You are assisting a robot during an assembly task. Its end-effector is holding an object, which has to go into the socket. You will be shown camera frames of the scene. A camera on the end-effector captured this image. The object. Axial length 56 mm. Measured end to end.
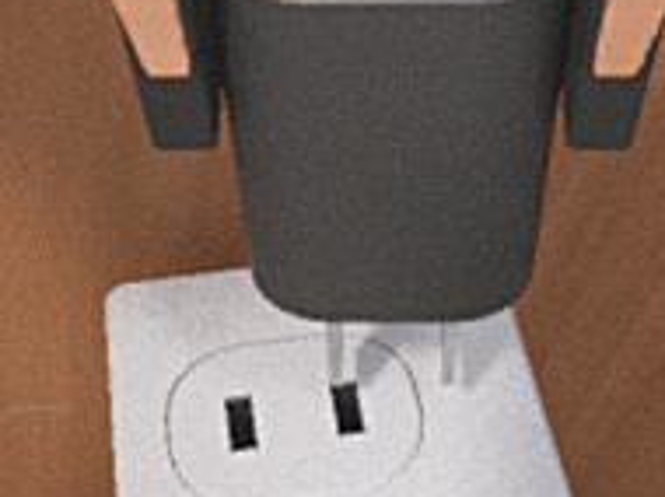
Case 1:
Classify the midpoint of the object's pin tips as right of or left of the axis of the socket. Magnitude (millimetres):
12 mm right

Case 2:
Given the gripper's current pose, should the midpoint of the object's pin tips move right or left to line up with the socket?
Left

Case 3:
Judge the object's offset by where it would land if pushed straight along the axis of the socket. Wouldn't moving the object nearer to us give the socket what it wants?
Yes

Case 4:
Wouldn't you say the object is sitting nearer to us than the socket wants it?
No

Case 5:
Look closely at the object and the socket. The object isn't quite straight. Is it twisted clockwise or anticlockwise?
clockwise

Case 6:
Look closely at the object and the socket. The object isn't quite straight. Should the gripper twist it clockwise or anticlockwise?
anticlockwise

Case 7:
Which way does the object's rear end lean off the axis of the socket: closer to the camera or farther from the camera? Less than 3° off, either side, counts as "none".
none

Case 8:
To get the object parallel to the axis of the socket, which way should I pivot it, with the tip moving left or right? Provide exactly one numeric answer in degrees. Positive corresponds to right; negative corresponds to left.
0.0
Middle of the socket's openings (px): (294, 415)
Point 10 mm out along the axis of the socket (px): (287, 361)
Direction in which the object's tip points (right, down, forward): [0.00, 0.53, 0.85]
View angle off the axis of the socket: 37.1°
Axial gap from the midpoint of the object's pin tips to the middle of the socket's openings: 6 mm
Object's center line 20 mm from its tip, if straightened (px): (391, 239)
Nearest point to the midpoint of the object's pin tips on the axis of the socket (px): (290, 382)
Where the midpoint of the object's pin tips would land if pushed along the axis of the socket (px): (391, 398)
